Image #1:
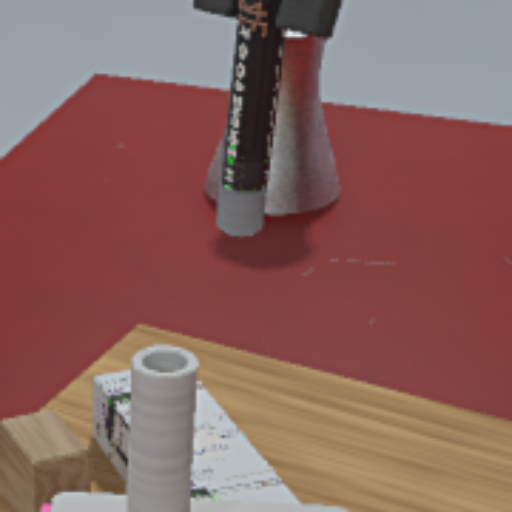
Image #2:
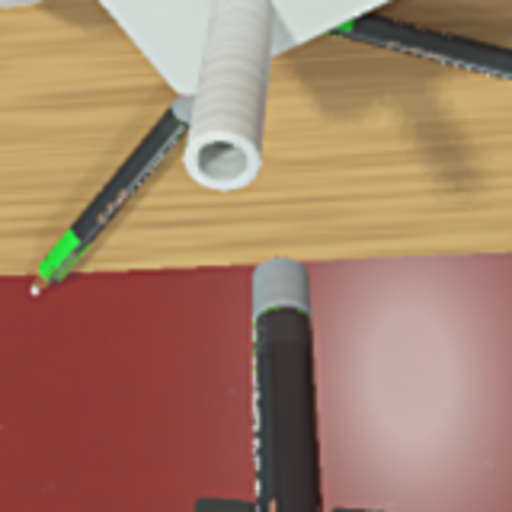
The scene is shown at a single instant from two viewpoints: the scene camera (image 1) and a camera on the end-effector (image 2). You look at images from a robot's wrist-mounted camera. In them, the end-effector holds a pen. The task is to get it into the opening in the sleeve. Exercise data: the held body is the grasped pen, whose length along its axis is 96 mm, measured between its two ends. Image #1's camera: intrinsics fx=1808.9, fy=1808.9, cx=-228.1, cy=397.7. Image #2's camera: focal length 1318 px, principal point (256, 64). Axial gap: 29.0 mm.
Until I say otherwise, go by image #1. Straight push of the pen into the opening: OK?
Not yet. Swing the pen's rear end 2 degrees left and 5 degrees farther from the camera, pivoting on its leading end. Move the pen 1.2 cm left and 0.2 cm farther from the camera. Then guide it straight in.
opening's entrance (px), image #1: (164, 360)
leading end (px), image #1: (238, 228)
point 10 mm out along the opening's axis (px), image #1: (166, 313)
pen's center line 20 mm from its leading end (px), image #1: (250, 128)
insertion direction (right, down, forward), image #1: [0.07, 0.86, 0.50]
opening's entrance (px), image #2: (222, 163)
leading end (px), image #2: (280, 272)
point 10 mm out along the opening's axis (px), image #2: (216, 204)
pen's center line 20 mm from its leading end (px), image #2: (285, 387)
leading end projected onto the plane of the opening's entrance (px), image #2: (290, 143)
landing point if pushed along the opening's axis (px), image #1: (229, 368)

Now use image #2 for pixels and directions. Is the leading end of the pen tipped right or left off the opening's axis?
left
